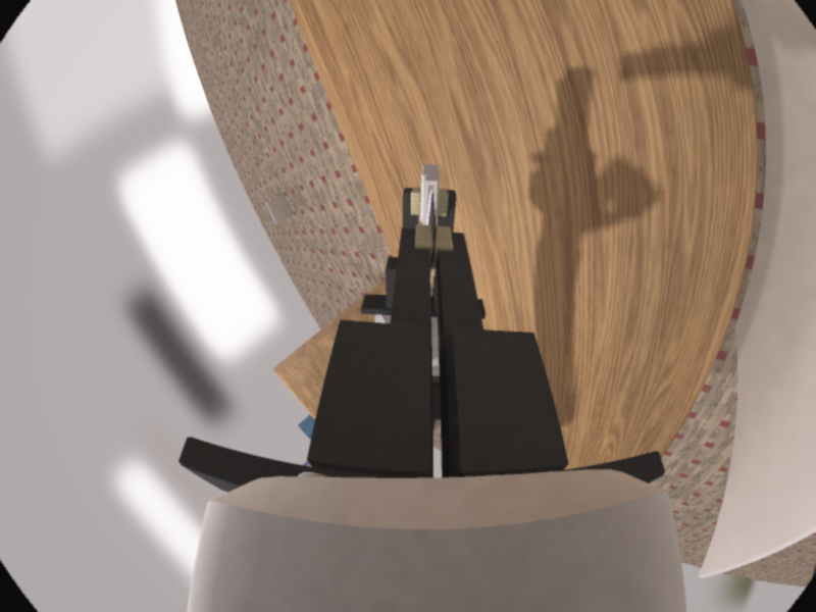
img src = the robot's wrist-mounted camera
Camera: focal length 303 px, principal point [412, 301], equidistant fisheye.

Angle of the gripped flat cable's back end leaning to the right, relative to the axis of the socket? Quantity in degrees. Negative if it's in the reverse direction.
1
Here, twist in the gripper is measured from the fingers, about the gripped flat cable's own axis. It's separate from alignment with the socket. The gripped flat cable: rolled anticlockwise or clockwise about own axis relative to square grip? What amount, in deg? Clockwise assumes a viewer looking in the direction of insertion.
0°
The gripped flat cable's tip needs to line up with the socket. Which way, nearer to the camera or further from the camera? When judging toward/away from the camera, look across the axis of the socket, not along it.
Further
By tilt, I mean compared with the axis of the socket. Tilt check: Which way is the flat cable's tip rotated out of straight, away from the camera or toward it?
The tip is rotated 3° away from the camera.
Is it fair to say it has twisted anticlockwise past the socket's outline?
No
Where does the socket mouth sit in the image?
[429, 203]
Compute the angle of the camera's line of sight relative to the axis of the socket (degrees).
27°
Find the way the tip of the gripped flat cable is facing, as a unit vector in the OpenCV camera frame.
[0.03, -0.67, 0.74]
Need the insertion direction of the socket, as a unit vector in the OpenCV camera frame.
[0.04, -0.71, 0.70]
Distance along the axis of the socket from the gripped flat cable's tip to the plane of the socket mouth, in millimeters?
27.4 mm
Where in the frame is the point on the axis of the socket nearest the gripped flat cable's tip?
[430, 229]
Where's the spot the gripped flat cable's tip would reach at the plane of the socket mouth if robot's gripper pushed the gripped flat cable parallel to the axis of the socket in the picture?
[429, 184]
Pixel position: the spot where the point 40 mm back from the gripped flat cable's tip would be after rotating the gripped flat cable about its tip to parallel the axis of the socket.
[429, 259]
